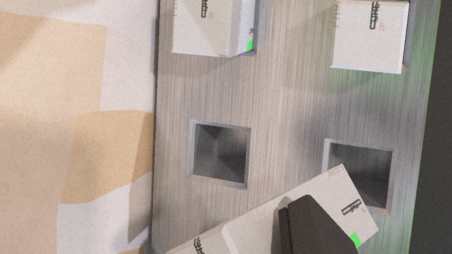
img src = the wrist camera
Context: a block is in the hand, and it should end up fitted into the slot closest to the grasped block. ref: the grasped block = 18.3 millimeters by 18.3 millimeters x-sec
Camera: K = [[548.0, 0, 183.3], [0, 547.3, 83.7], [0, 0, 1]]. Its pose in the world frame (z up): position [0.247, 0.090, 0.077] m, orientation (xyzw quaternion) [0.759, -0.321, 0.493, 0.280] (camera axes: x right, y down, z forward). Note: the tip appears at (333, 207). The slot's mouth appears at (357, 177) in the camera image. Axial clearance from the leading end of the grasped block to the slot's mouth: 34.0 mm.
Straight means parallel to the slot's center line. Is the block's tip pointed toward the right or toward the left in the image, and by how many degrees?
Toward the right, 18.4°
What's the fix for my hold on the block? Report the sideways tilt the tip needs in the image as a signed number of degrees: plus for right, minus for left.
-18.4°
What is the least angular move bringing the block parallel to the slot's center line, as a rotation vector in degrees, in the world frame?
[12, 14, 0]
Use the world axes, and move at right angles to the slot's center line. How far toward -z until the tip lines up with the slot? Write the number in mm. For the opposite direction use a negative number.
-4
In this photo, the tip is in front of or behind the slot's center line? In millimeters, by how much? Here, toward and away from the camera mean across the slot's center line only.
In front, 1 mm
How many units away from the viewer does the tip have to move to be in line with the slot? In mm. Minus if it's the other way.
+1
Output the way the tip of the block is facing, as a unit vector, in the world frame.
[0.72, -0.62, 0.32]
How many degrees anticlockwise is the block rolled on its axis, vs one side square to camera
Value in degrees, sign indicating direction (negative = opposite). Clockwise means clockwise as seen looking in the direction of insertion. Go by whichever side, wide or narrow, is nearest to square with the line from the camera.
-7.9
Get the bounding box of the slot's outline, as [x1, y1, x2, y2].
[323, 143, 392, 210]
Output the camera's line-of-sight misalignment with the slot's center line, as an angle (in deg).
18.5°
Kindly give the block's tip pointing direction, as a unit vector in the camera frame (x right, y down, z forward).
[0.65, -0.12, 0.75]
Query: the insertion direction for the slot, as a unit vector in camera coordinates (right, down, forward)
[0.37, -0.15, 0.92]
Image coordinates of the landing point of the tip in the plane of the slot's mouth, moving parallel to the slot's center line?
(346, 169)
